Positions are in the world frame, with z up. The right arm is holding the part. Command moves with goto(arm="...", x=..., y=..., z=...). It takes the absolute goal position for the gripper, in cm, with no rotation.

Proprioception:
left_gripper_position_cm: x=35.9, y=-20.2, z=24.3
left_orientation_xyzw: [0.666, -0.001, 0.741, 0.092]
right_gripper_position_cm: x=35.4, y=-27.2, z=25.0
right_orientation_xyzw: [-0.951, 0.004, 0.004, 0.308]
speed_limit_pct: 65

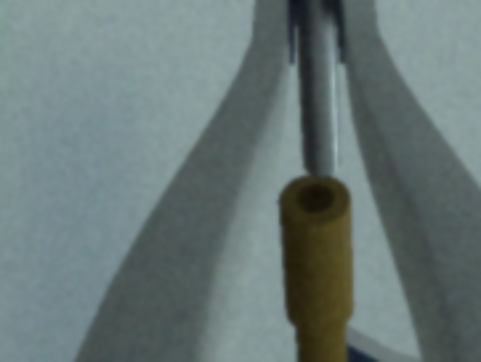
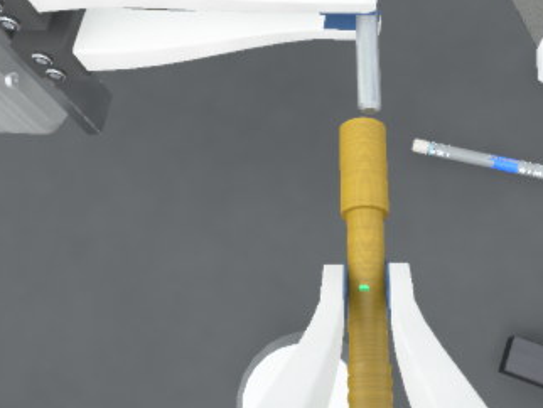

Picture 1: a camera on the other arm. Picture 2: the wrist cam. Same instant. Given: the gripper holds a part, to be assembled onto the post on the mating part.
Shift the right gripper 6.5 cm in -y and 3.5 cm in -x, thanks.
goto(arm="right", x=31.9, y=-33.7, z=25.0)
